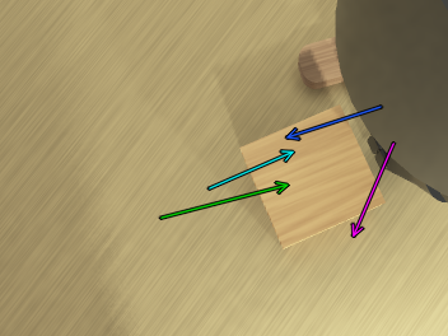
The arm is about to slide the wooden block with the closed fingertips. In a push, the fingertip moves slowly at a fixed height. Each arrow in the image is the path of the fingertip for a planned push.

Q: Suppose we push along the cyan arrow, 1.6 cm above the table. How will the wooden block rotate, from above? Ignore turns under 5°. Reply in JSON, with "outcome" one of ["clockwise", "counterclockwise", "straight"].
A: {"outcome": "clockwise"}
